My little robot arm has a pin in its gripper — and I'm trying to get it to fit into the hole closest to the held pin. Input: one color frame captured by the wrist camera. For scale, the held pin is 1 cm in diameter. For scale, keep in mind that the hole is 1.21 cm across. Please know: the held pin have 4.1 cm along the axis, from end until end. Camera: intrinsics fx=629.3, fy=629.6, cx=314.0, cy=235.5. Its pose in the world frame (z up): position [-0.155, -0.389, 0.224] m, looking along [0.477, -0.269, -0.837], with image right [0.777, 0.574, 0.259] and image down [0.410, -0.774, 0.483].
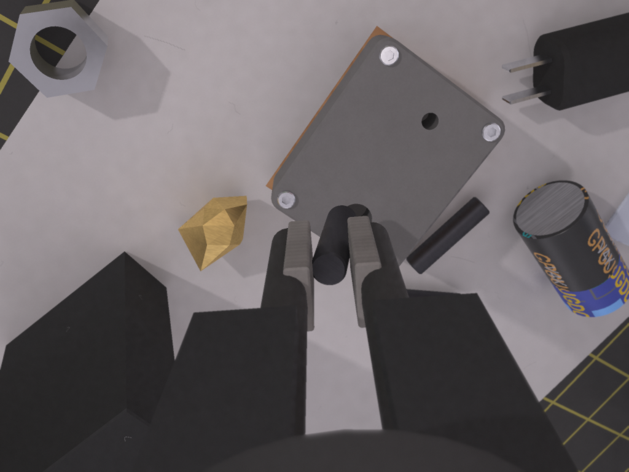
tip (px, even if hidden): (342, 219)
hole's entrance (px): (355, 219)
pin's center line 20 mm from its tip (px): (336, 241)
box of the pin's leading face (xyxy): [328, 206, 355, 231]
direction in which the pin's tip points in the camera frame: [0.13, -0.36, 0.92]
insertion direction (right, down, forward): [-0.02, -0.34, 0.94]
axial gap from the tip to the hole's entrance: 21 mm
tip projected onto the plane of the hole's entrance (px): (338, 200)
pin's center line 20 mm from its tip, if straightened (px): (346, 240)

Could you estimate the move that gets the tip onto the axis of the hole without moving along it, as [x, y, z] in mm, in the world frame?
[9.1, -2.2, 2.7]

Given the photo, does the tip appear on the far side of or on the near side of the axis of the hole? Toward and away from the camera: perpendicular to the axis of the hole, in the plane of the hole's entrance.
near side

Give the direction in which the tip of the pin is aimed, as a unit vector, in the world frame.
[0.40, 0.10, -0.91]

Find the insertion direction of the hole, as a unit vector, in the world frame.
[0.29, 0.00, -0.96]

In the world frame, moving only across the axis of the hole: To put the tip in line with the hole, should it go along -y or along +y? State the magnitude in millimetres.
-y, 2 mm
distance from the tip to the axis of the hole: 10 mm
